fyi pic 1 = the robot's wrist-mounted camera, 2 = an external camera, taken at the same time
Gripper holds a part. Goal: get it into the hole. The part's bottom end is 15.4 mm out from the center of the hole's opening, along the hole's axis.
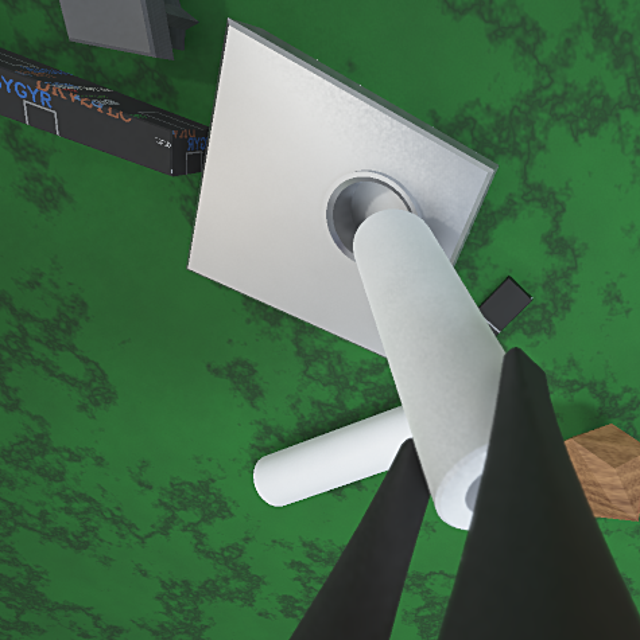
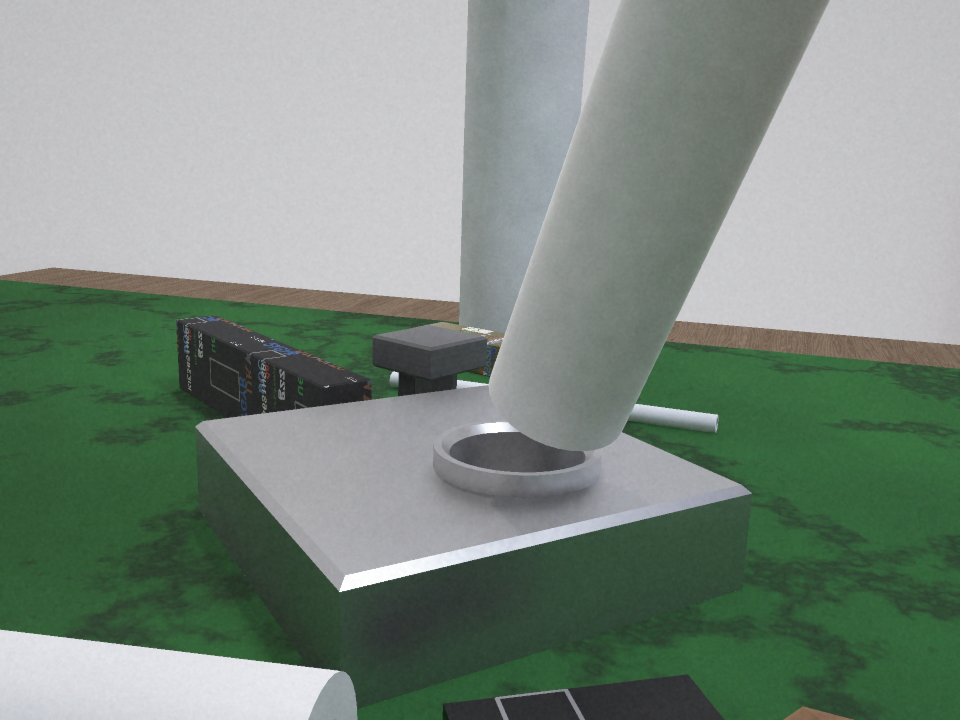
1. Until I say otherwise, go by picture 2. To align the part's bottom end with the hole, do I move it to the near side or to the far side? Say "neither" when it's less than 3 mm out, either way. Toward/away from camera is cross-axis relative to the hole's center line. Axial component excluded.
far side

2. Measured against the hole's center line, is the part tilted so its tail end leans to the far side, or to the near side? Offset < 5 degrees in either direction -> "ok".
near side
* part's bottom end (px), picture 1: (395, 249)
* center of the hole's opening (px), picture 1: (371, 224)
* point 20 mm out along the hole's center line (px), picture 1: (355, 234)
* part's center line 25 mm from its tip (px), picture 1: (408, 277)
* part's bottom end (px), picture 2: (557, 400)
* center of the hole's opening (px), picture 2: (517, 445)
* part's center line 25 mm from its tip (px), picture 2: (592, 313)
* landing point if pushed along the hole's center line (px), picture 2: (553, 463)
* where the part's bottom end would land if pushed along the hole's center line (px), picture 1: (405, 240)

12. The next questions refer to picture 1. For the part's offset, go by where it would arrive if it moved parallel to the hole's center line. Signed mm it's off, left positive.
-13.4 mm

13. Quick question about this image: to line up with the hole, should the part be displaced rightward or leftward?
It should be displaced leftward.
